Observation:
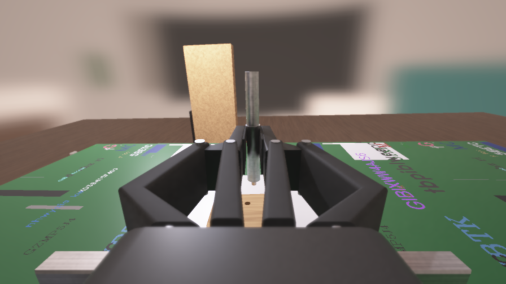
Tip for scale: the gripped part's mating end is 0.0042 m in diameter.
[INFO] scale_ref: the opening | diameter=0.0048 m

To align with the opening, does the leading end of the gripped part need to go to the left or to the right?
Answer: Left
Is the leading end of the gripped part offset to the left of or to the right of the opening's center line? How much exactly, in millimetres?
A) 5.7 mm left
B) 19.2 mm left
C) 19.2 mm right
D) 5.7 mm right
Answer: D
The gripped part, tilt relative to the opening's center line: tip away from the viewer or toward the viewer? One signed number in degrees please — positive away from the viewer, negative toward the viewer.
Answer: 0
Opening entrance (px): (247, 203)
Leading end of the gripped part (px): (253, 184)
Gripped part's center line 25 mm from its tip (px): (253, 154)
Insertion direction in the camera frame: [0.03, 0.94, 0.33]
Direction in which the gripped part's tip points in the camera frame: [0.02, 0.94, 0.33]
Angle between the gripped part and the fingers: 88 degrees
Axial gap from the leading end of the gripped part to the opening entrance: 16.0 mm
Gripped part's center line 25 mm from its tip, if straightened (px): (252, 154)
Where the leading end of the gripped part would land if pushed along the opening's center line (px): (254, 201)
